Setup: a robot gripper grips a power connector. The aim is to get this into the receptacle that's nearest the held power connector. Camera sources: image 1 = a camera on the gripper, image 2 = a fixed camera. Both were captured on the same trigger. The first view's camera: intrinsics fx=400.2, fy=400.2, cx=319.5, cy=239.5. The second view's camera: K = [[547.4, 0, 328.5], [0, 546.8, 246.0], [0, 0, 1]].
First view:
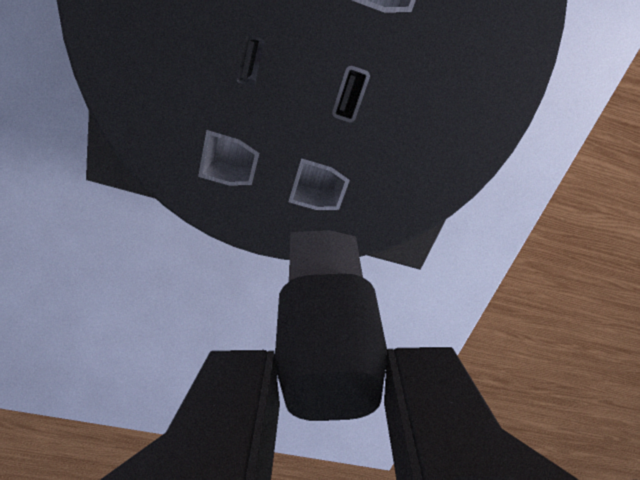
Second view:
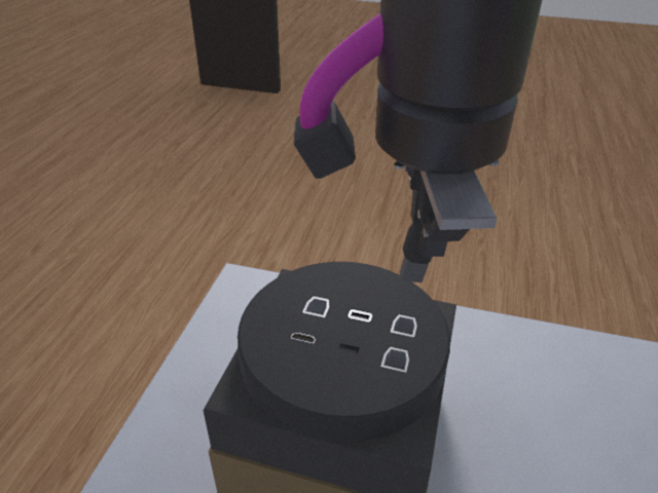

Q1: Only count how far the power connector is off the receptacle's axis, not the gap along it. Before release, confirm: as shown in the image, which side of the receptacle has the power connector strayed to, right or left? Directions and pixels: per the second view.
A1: Left
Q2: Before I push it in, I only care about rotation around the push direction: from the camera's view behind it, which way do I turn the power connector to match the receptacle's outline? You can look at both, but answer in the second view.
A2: Clockwise
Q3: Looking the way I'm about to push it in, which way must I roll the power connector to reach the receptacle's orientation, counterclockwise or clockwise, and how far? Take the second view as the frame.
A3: Clockwise, 19°.
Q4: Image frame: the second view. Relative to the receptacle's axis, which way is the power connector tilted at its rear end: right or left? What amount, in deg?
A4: Right, 8°
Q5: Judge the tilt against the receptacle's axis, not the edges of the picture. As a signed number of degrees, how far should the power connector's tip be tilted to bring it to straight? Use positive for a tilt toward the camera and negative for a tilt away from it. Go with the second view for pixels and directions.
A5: -3°
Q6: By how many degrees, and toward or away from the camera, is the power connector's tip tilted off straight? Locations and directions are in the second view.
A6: 3 degrees, toward the camera.
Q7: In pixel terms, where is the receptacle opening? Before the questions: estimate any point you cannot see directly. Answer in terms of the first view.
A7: (319, 188)
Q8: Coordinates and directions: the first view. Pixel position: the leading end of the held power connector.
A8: (323, 253)
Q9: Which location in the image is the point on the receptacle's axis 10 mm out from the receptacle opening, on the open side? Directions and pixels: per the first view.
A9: (320, 200)
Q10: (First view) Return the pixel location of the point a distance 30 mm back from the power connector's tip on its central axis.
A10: (331, 371)
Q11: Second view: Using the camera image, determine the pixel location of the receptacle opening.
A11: (404, 325)
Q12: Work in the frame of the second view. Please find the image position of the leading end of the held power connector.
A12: (409, 274)
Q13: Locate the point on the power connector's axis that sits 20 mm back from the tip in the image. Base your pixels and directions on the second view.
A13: (418, 247)
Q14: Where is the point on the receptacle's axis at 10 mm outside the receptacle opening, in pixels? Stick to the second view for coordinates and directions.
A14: (406, 314)
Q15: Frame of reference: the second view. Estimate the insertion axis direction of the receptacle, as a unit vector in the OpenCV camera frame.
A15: [-0.01, 0.79, 0.62]
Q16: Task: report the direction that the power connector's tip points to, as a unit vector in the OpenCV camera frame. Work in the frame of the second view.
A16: [-0.16, 0.79, 0.59]
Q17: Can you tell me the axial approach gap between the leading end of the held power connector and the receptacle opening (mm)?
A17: 43 mm
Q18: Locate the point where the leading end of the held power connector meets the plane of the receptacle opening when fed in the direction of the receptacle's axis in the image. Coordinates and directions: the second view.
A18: (402, 325)
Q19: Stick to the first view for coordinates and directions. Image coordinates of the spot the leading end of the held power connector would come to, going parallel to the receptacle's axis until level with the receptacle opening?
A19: (320, 184)
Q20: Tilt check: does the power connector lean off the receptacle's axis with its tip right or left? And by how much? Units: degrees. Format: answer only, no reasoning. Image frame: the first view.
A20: Left, 1°
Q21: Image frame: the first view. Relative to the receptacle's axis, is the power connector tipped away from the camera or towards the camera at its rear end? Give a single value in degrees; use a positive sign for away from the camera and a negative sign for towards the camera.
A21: 9
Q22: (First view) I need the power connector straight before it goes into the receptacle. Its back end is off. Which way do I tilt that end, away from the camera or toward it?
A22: Toward the camera.
